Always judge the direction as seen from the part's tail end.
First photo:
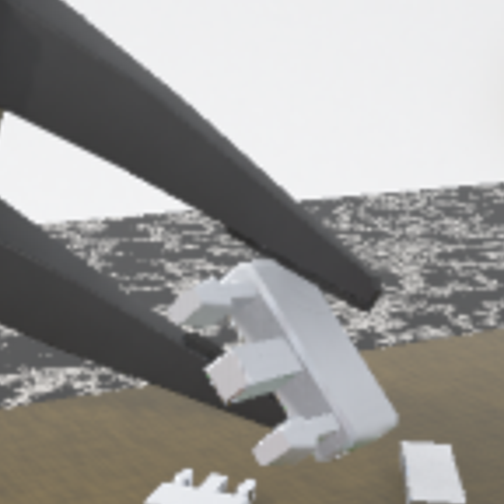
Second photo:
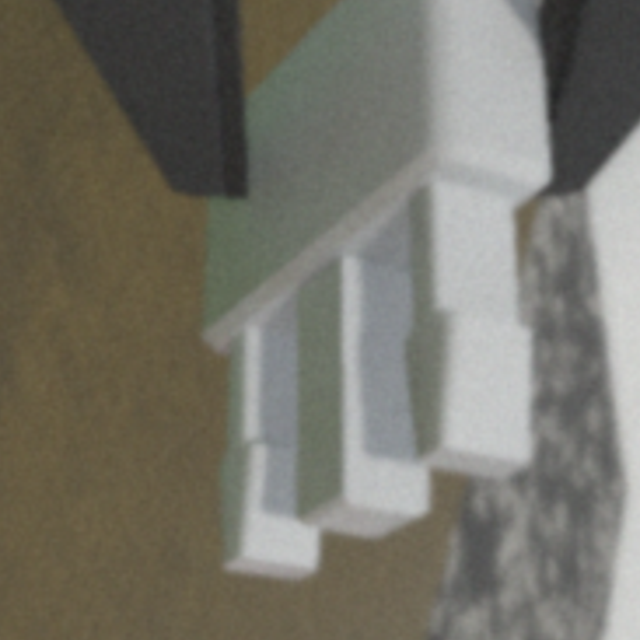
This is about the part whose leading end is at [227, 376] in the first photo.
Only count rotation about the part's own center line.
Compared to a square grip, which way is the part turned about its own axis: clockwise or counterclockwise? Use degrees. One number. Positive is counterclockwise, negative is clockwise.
28
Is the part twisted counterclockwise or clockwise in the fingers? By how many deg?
counterclockwise, 28°
